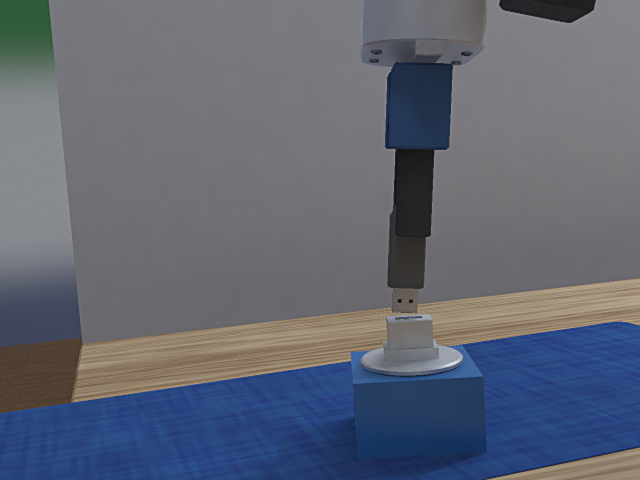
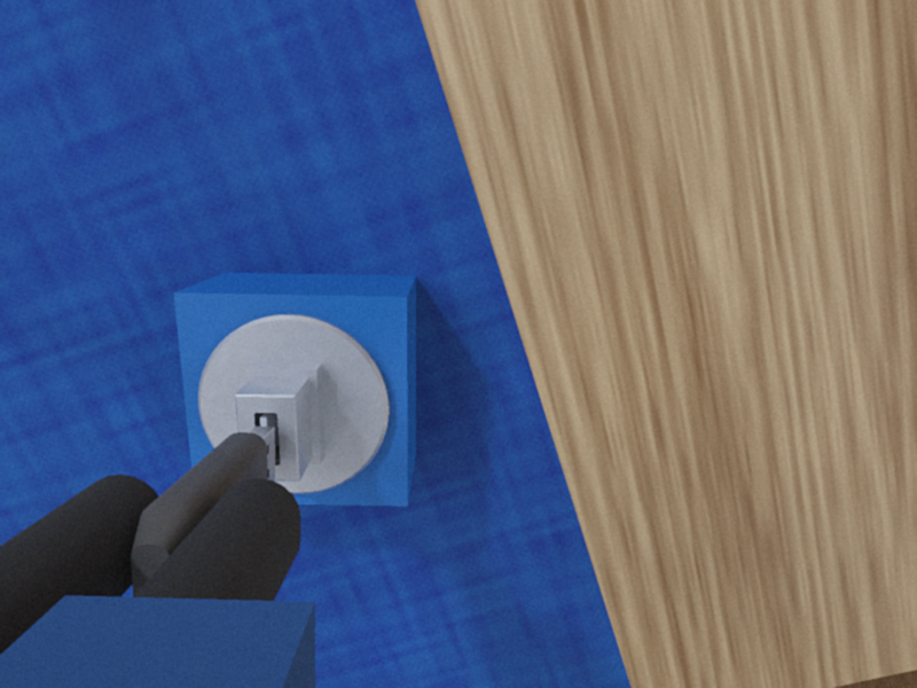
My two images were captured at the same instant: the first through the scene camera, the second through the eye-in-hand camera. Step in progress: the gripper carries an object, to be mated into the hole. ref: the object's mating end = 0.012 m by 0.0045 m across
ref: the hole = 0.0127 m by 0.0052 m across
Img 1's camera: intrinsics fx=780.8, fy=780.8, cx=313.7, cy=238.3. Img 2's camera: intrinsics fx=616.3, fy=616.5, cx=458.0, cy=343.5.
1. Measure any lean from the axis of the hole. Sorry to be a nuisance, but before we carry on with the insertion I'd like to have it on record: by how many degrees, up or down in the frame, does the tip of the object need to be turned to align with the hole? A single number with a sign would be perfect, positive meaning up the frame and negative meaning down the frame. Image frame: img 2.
+5°
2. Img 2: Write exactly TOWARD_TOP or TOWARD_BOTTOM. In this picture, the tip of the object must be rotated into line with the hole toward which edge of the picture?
TOWARD_TOP
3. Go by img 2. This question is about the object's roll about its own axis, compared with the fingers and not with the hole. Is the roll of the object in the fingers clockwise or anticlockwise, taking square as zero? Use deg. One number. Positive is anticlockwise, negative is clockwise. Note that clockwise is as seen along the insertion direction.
0
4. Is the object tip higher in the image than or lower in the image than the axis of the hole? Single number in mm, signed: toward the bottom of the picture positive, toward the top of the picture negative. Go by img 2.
1.9
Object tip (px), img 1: [404, 312]
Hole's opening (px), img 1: [408, 317]
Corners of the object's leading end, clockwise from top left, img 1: [391, 310], [416, 311], [417, 313], [392, 312]
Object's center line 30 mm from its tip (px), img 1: [406, 249]
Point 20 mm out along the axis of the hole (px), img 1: [406, 276]
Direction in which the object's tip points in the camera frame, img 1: [-0.03, 0.99, 0.11]
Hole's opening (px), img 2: [267, 439]
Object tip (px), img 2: [265, 452]
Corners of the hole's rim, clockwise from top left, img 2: [253, 412], [277, 412], [280, 465], [257, 465]
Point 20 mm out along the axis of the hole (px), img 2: [236, 481]
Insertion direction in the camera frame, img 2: [0.00, -0.26, 0.97]
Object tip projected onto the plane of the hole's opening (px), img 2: [268, 447]
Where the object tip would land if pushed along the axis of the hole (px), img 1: [404, 318]
